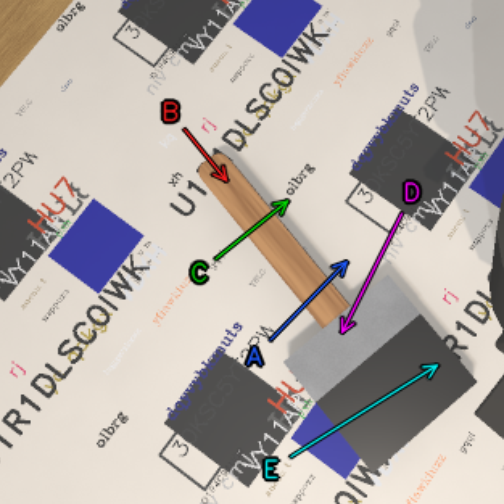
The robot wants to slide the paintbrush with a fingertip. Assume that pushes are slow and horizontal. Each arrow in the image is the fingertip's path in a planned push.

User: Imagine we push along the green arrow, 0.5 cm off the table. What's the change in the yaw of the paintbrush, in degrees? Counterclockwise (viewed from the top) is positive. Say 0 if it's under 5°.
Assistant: -20
